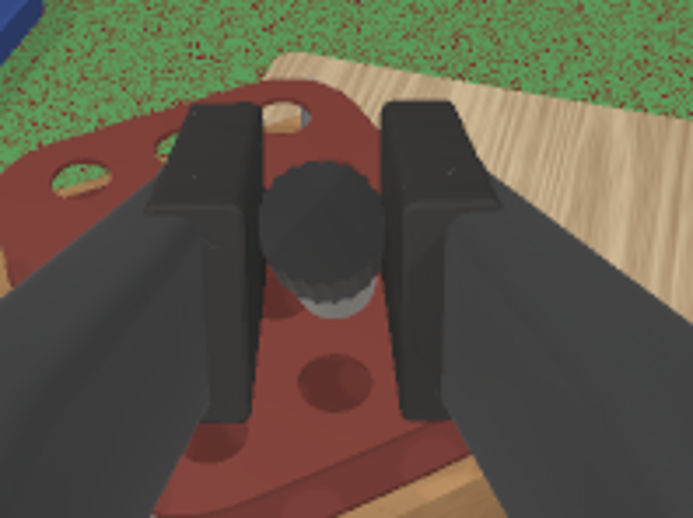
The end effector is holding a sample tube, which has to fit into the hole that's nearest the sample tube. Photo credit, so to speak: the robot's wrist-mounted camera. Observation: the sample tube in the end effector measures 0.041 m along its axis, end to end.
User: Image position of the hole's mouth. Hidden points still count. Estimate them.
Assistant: (335, 382)
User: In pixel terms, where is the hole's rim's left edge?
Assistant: (297, 382)
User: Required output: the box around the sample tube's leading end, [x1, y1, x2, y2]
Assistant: [298, 244, 371, 315]
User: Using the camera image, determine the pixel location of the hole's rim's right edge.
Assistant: (372, 382)
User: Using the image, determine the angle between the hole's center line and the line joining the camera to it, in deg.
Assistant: 37
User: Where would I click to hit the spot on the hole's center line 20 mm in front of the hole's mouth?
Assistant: (334, 314)
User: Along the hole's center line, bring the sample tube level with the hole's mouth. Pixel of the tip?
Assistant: (335, 410)
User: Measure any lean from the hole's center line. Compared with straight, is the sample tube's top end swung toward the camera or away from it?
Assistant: The top end is swung toward the camera.
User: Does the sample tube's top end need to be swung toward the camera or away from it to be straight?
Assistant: The top end needs to be swung away from the camera.
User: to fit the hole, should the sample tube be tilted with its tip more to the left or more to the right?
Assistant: left
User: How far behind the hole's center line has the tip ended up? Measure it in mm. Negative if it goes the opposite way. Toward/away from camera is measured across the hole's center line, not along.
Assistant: -6
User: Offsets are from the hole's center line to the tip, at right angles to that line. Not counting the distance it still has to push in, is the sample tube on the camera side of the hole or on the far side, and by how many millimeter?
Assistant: On the camera side, 6 mm.
